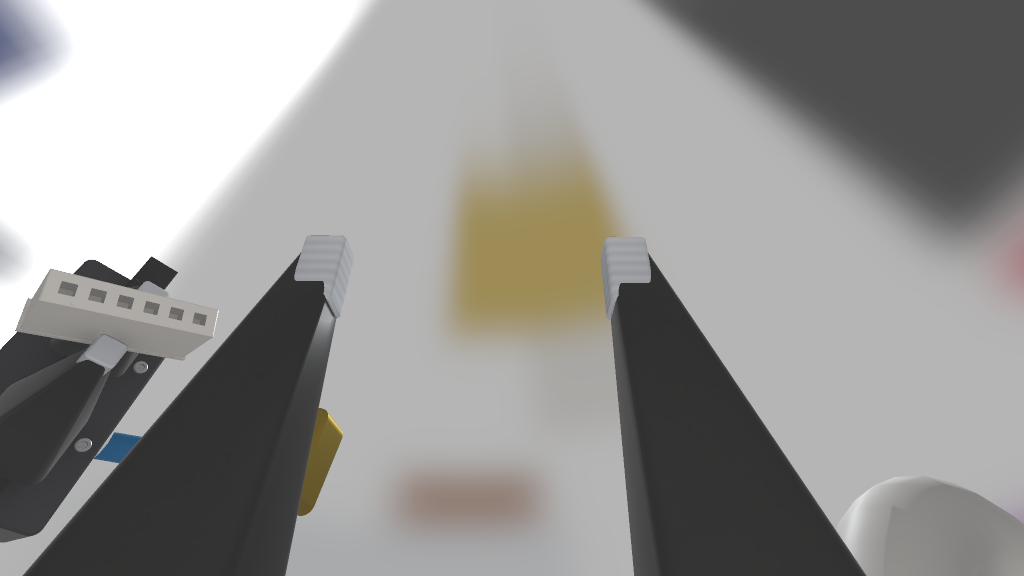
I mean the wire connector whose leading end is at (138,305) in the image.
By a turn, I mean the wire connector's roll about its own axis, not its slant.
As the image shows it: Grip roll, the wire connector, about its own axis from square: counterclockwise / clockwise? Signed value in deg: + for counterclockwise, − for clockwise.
20

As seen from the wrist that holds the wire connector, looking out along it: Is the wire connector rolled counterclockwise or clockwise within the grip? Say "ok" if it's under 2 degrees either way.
Clockwise
